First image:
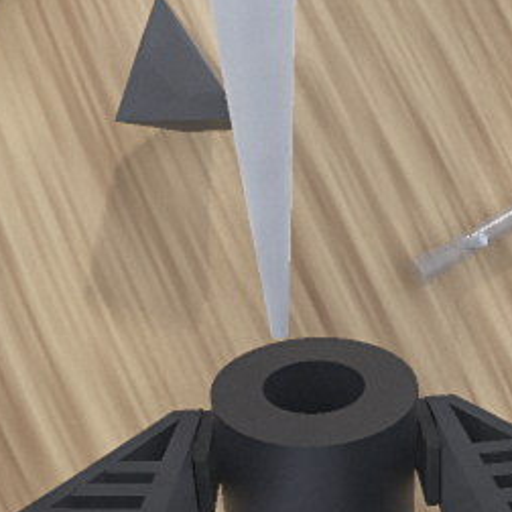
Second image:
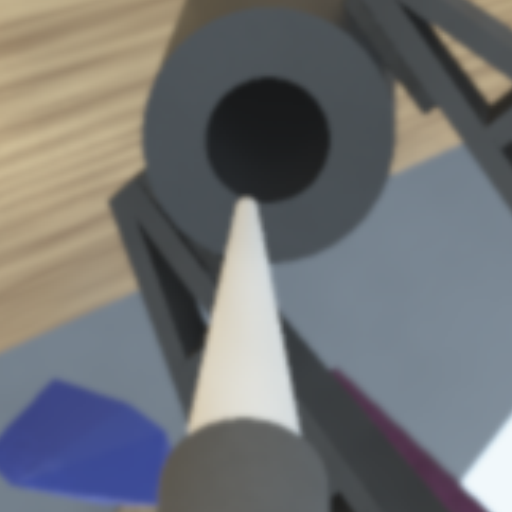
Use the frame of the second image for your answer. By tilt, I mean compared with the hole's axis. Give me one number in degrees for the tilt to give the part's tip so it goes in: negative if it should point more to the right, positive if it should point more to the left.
-4°
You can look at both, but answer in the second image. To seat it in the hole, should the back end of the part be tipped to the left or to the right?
left
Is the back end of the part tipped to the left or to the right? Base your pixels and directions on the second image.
right
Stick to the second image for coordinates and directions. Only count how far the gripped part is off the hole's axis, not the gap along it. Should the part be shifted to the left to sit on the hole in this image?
No
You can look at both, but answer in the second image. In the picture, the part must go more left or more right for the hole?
More right
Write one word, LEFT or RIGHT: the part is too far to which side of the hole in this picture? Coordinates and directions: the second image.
LEFT
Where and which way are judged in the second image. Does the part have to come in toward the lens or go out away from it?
in
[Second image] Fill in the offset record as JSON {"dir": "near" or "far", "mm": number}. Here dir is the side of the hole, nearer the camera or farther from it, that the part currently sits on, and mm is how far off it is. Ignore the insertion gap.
{"dir": "far", "mm": 4.0}
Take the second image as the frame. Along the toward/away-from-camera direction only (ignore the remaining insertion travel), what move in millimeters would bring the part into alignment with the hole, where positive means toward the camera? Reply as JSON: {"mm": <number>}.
{"mm": 4.0}
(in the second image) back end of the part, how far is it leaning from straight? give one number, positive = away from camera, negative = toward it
+5°
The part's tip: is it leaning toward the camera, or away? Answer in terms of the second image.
toward
